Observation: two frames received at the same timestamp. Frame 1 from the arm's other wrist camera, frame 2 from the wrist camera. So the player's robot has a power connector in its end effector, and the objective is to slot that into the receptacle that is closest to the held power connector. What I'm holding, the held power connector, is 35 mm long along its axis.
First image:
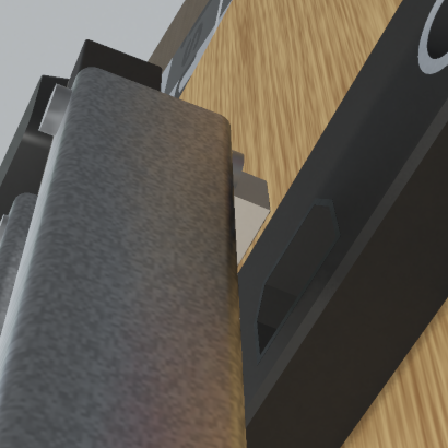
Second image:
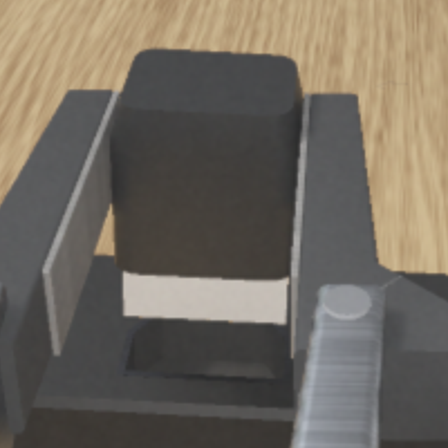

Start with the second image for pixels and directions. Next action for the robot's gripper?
It's lined up and straight, so push it straight in.

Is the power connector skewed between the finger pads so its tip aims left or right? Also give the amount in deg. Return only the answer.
left, 2.5 degrees
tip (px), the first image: [233, 246]
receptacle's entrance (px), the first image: [293, 270]
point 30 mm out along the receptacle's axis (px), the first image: [105, 195]
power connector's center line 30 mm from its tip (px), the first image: [40, 171]
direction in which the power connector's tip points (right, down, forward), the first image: [0.90, 0.38, 0.20]
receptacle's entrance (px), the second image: [209, 343]
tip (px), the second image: [210, 291]
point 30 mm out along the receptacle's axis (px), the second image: [211, 174]
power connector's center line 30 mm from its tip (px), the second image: [211, 112]
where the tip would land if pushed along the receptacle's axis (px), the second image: [209, 343]
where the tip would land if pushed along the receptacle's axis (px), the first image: [293, 270]
